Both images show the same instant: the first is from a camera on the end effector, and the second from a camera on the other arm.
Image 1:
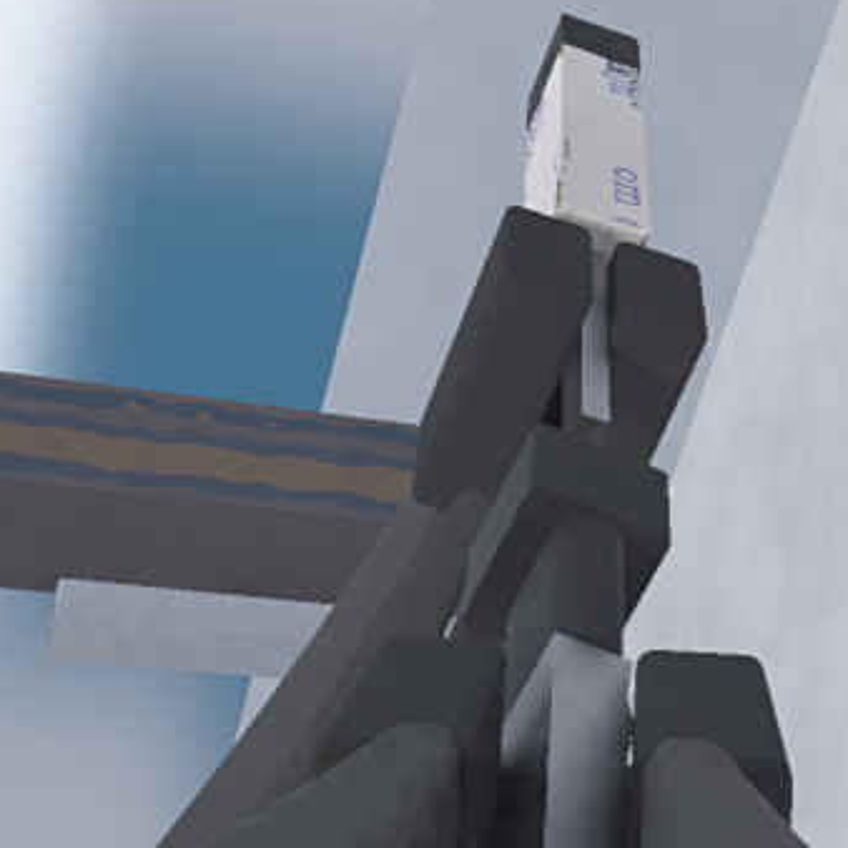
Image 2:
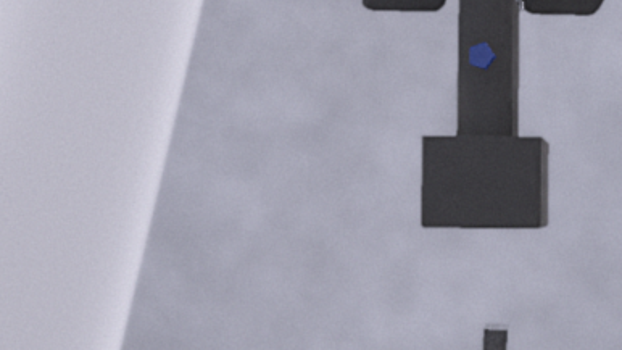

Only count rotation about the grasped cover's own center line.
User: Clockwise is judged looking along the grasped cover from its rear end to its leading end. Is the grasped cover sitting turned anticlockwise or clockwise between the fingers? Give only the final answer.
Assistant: Clockwise

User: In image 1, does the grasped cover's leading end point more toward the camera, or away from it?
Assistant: Away

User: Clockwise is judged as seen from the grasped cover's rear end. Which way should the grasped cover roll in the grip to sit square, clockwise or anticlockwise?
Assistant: Anticlockwise
